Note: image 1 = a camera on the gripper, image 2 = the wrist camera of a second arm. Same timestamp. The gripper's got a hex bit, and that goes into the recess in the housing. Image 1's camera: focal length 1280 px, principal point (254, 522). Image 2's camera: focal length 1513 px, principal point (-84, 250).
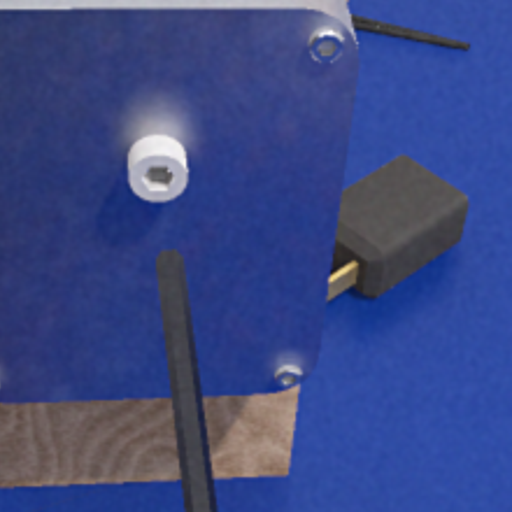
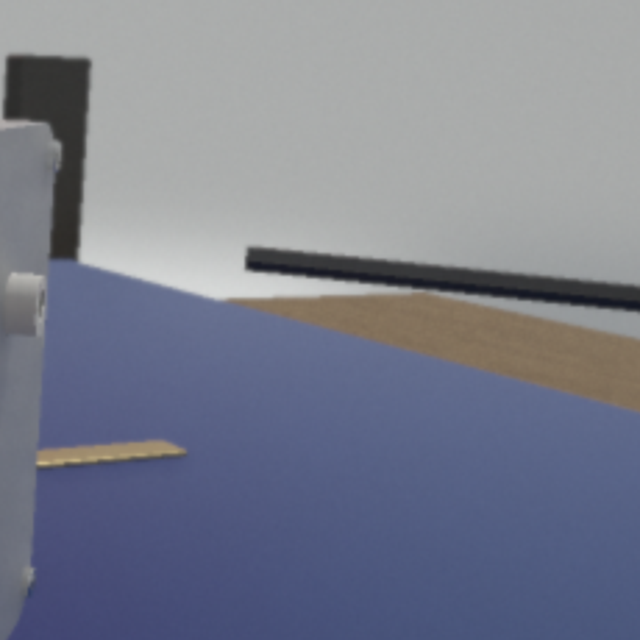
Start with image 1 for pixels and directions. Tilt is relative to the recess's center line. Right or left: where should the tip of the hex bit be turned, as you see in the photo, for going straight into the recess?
right

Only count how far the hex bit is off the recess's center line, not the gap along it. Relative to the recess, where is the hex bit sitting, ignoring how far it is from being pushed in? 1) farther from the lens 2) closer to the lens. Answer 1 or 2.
2

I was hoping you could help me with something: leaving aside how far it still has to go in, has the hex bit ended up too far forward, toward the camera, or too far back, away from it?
forward

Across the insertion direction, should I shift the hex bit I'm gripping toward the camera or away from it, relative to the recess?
I should shift it away from the camera.

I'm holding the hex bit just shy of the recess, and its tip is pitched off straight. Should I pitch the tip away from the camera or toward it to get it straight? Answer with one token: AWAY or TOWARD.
AWAY
